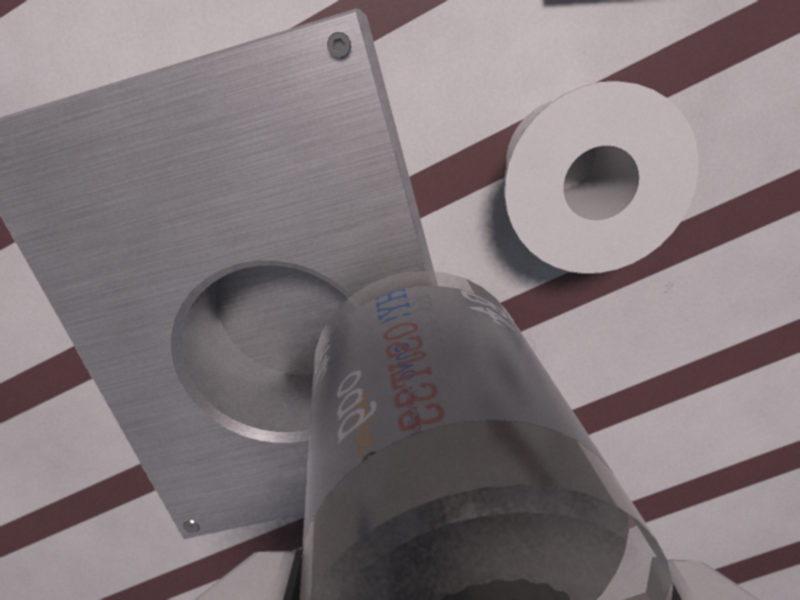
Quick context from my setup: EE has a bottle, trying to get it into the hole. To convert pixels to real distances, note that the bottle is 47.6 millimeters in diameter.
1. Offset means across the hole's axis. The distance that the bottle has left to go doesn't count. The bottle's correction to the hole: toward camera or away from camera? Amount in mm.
Away from camera, 11 mm.

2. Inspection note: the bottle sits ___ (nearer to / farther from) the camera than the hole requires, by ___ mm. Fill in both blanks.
Nearer to, 11 mm

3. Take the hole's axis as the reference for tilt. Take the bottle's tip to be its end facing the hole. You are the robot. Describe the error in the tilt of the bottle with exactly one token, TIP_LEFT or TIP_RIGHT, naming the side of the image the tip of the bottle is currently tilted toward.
TIP_LEFT

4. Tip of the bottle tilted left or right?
Left

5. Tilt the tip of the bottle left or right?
Right

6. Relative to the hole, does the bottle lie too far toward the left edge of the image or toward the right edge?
It lies too far toward the right edge.

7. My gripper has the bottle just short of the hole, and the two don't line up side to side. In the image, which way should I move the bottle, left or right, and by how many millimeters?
Left, 34 mm
